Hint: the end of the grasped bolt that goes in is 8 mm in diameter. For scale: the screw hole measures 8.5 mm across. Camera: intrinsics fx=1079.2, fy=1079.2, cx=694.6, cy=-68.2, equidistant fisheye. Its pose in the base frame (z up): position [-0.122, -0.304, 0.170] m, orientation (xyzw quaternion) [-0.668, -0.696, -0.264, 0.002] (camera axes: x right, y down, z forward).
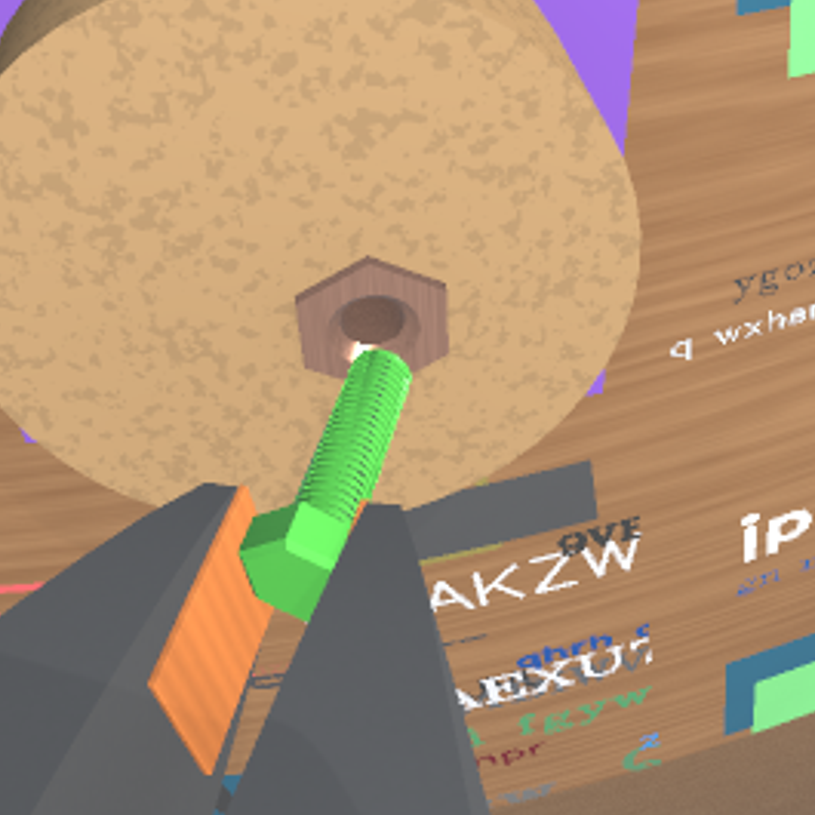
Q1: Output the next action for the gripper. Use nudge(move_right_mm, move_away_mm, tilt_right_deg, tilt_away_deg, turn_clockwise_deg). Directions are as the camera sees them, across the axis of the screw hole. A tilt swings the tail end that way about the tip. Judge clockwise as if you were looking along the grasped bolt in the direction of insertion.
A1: nudge(-0.1, -3.5, 21, 6, 0)

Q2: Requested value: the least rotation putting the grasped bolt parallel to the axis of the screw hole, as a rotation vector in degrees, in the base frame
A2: [-22, 4, 0]

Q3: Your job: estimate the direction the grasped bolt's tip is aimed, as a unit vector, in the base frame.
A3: [0.07, 0.37, -0.93]

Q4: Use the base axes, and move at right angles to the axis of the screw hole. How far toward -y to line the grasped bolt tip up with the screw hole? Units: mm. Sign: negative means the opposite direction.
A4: 0.3
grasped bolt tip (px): (382, 371)
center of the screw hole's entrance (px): (374, 330)
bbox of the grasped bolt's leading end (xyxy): [353, 347, 411, 393]
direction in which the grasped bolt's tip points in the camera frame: [0.01, -0.28, 0.96]
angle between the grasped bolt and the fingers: 0°
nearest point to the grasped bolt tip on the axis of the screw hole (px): (378, 352)
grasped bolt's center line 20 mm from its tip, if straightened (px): (407, 489)
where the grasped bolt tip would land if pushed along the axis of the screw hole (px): (378, 349)
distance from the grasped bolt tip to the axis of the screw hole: 3.5 mm
